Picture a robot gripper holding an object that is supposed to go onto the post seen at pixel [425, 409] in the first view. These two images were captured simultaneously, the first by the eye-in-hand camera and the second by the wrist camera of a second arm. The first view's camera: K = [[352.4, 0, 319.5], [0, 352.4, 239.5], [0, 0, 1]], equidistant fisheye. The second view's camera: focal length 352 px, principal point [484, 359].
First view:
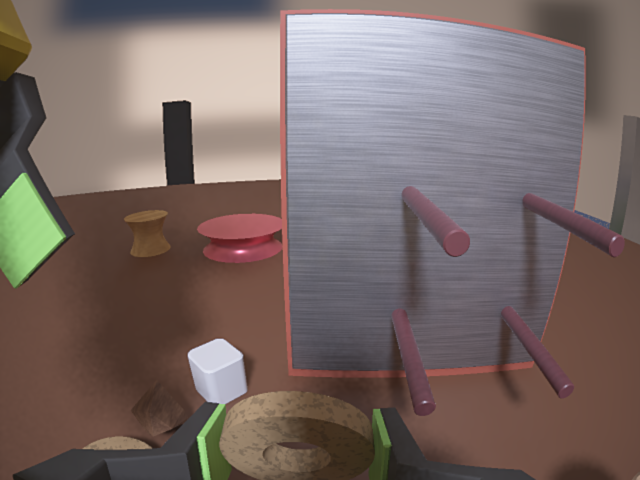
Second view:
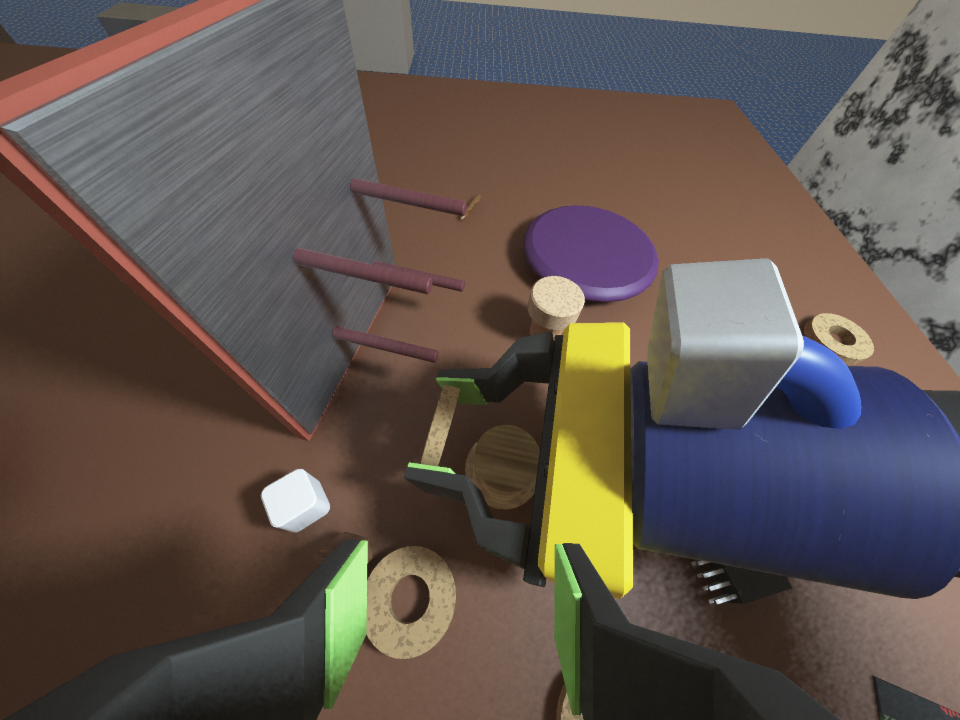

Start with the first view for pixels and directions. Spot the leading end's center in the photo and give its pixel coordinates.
[298, 434]
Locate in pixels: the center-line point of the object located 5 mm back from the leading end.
[297, 449]
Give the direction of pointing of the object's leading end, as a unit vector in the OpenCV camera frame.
[0.02, -0.45, 0.89]
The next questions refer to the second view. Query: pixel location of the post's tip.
[436, 356]
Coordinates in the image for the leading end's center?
[432, 425]
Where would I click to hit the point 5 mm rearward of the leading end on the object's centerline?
[442, 428]
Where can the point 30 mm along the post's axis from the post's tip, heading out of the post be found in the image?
[493, 370]
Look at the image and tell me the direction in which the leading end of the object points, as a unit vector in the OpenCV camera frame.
[-0.96, -0.28, -0.06]
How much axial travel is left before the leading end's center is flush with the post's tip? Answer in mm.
9.4 mm
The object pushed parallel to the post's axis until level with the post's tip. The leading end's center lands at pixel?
[412, 420]
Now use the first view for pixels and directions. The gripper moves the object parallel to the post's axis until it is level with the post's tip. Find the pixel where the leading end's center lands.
[301, 410]
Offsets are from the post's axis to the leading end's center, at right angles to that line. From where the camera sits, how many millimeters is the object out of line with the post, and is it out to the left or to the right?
36.1 mm, to the left
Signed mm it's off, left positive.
36.1 mm
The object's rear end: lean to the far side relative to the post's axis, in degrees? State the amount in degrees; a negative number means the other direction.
8
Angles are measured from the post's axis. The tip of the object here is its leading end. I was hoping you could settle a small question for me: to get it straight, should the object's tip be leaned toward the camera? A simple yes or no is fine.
No
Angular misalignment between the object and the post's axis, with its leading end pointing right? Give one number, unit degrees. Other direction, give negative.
-1
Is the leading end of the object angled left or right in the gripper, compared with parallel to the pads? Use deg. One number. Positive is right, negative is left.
0
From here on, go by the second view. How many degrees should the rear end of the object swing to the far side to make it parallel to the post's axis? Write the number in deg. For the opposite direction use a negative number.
-8
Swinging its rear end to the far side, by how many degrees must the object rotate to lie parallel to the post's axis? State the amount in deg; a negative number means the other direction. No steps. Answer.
-8
